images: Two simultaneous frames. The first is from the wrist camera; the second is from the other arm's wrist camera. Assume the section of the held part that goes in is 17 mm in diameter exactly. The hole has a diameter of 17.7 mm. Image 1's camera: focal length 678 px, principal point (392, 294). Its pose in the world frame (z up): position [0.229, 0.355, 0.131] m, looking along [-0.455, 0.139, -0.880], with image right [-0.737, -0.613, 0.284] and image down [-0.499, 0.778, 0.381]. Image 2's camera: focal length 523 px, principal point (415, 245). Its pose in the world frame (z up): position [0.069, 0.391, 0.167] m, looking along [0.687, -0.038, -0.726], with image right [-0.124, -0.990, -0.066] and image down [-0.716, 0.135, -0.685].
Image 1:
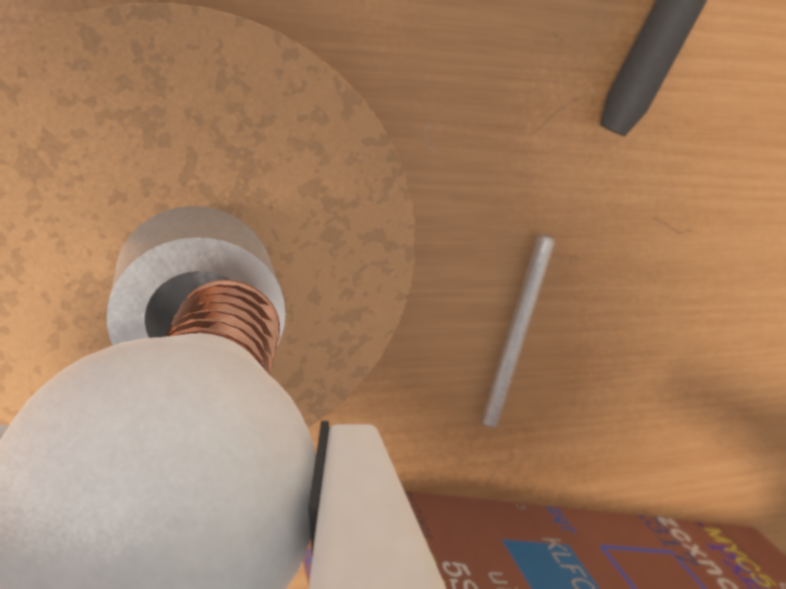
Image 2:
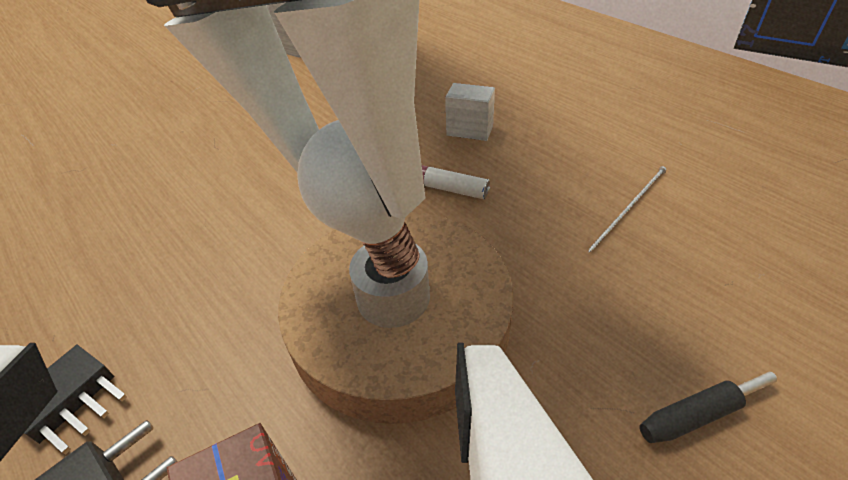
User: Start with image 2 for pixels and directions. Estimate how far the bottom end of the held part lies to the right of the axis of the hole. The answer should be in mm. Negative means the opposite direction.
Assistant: 4.0

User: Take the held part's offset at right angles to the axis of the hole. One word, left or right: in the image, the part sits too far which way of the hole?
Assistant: right

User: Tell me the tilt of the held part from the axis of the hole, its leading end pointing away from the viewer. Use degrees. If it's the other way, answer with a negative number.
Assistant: -9

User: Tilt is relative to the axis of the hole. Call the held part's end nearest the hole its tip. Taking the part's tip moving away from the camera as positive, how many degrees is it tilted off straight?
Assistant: -9°
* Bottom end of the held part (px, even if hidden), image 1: (231, 321)
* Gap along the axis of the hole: 4.7 mm

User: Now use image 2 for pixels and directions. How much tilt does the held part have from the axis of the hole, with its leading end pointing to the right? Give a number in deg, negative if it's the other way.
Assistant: 15
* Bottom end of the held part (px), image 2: (398, 262)
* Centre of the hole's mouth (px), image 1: (199, 319)
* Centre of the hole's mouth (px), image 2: (388, 265)
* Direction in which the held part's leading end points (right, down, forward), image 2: [0.34, 0.73, 0.60]
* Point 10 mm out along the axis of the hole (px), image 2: (385, 247)

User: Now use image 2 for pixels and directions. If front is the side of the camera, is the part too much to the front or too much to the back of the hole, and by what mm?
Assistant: Too much to the front, 3.4 mm.

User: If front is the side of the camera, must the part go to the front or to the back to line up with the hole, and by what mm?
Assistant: To the back, 3.4 mm.
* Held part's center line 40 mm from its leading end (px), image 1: (158, 503)
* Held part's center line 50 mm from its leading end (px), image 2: (340, 145)
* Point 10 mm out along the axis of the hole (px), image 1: (201, 345)
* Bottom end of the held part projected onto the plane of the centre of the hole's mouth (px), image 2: (399, 270)
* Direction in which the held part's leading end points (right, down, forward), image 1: [0.00, -0.49, 0.87]
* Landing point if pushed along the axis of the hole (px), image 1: (229, 310)
